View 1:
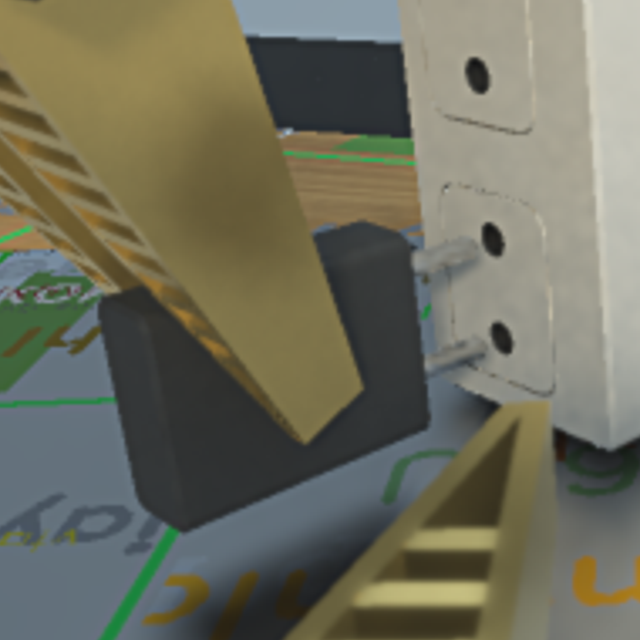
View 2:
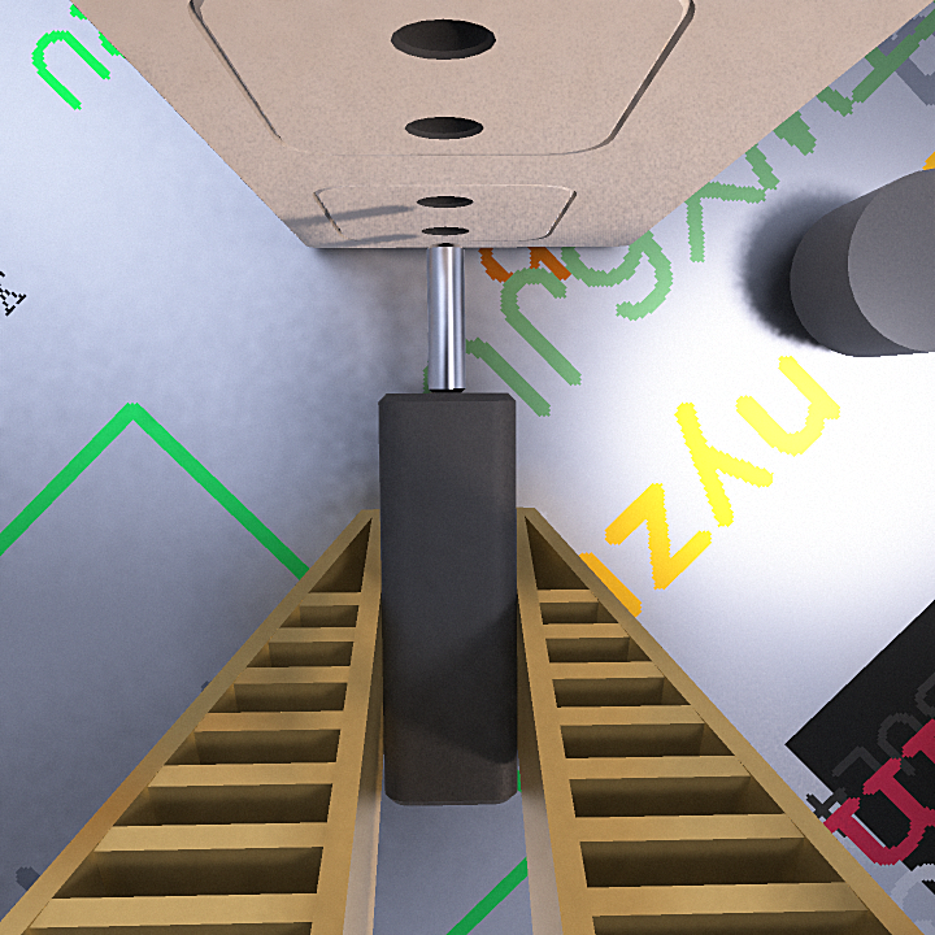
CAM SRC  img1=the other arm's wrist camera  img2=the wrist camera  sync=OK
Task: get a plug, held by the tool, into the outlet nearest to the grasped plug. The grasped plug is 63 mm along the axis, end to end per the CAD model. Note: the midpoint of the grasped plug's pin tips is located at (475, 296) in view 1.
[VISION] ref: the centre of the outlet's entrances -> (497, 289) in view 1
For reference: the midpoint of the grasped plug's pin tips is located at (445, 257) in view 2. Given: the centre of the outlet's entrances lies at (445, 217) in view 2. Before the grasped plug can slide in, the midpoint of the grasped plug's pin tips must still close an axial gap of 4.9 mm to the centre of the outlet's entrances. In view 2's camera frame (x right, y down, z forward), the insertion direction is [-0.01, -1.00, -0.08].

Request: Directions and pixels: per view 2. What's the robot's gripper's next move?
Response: It's lined up and straight, so slide it straight in.
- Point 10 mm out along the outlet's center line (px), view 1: (453, 305)
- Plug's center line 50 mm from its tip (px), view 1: (220, 389)
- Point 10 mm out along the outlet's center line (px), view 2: (446, 298)
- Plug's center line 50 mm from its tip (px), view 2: (449, 647)
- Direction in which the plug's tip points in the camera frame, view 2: [-0.01, -1.00, -0.08]
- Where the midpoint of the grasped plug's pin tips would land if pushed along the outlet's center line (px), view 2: (445, 217)
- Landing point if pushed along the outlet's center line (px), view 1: (497, 289)

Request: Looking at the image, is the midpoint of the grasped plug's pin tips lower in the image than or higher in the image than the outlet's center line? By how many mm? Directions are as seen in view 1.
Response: Higher, 0.1 mm
